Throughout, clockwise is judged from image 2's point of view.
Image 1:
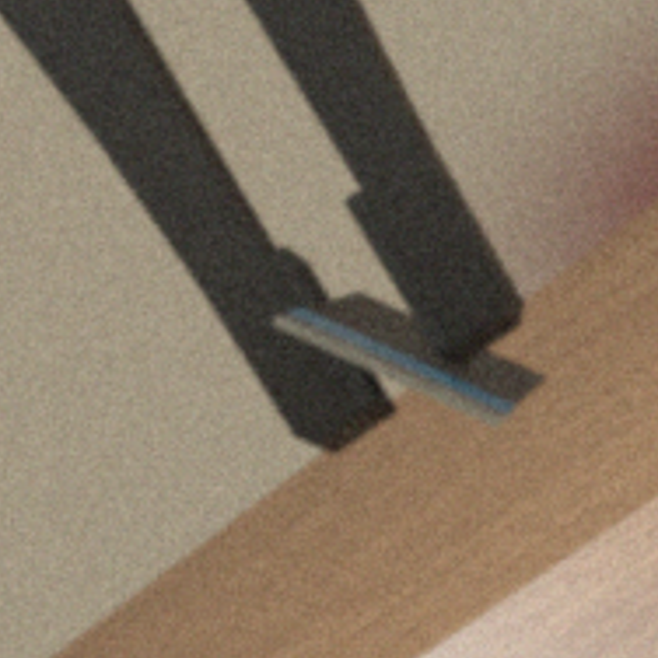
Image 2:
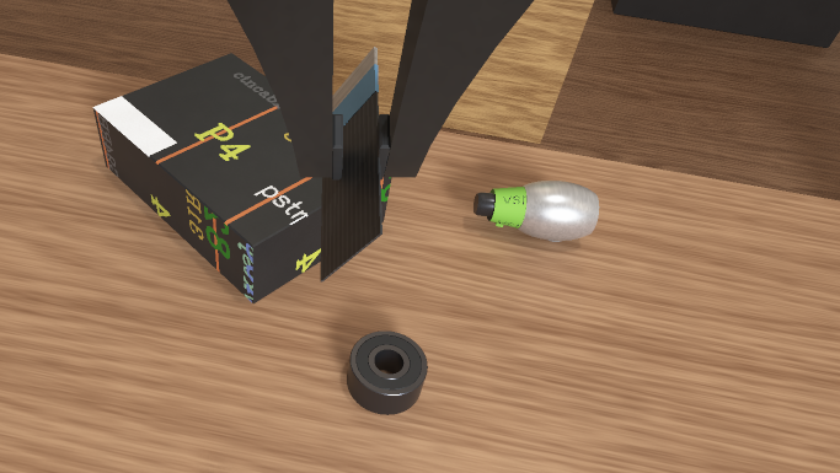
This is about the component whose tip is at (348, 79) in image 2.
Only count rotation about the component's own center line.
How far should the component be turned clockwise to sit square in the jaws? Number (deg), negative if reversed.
-31
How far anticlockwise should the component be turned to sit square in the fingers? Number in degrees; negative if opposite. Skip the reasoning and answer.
31
